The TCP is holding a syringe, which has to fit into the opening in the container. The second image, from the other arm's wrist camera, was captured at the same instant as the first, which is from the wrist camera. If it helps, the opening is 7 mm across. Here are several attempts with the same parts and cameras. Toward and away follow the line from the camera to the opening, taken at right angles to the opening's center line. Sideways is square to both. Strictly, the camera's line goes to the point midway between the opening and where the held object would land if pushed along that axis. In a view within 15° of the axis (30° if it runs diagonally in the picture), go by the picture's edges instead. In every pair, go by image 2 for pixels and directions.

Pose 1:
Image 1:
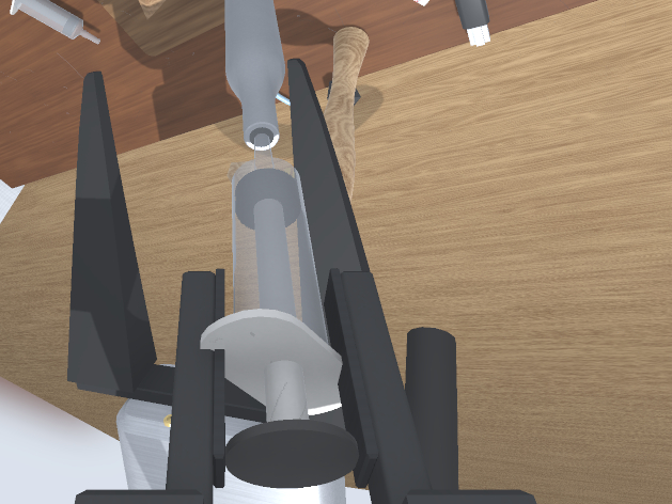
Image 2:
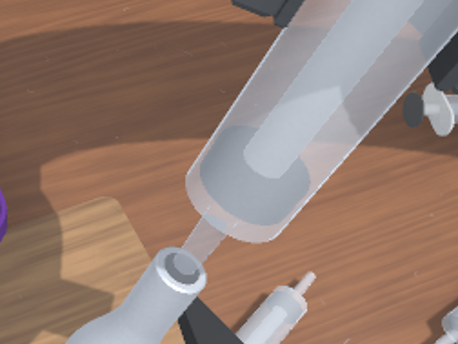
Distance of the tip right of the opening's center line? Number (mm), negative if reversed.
0.0
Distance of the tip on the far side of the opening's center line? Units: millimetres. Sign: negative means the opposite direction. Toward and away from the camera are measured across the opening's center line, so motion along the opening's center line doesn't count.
0.0
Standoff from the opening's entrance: 1.0 mm

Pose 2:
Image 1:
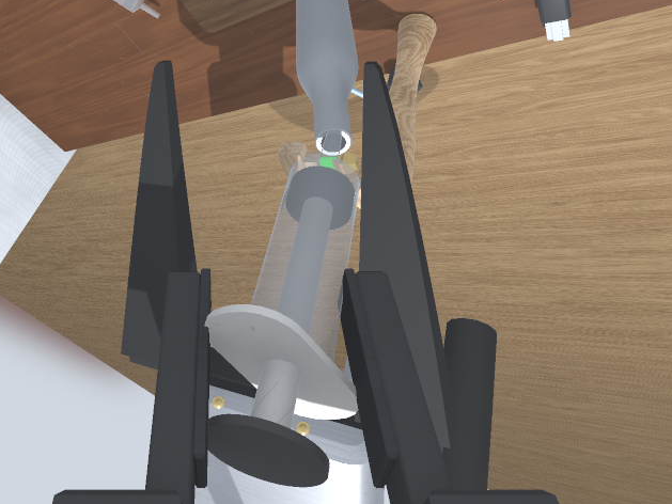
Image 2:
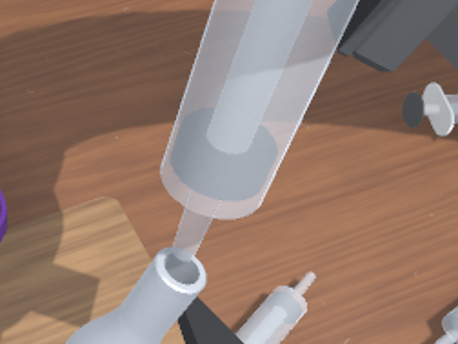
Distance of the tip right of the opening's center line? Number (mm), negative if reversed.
-1.6
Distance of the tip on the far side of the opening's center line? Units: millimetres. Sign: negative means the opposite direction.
+3.1
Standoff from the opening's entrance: 0.6 mm

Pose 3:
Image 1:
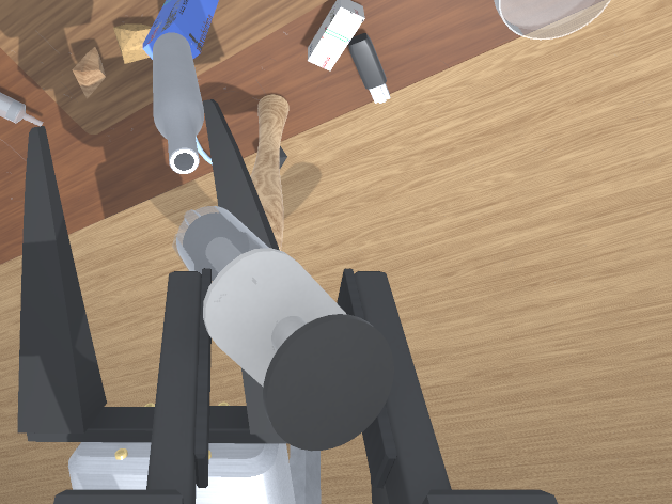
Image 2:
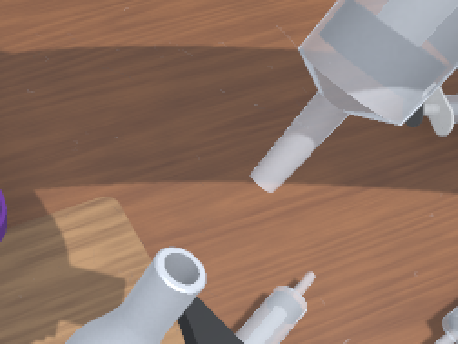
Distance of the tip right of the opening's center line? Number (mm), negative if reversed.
+1.7
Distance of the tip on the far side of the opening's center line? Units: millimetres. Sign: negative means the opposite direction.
-3.0
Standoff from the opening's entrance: 27.7 mm

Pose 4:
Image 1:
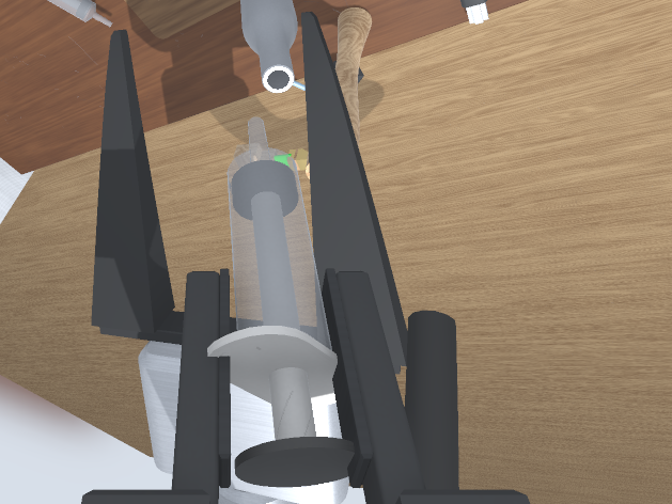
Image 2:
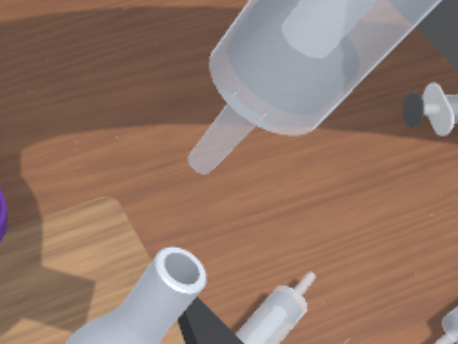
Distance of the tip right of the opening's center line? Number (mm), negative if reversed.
-7.7
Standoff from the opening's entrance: 24.0 mm

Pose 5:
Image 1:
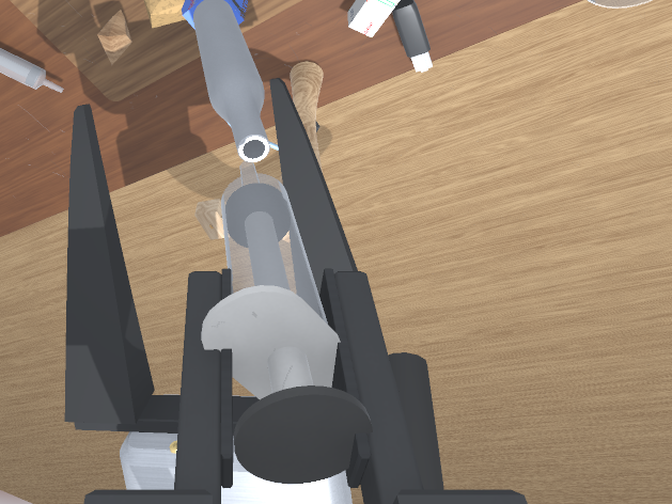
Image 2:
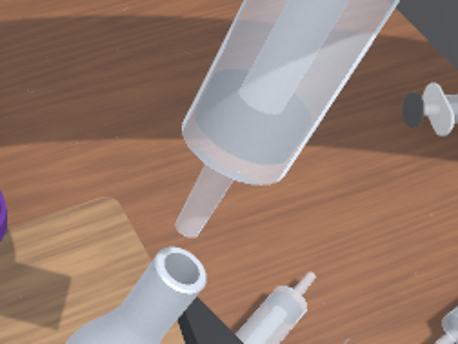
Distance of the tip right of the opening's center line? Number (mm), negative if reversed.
-3.4
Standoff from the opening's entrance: 9.6 mm
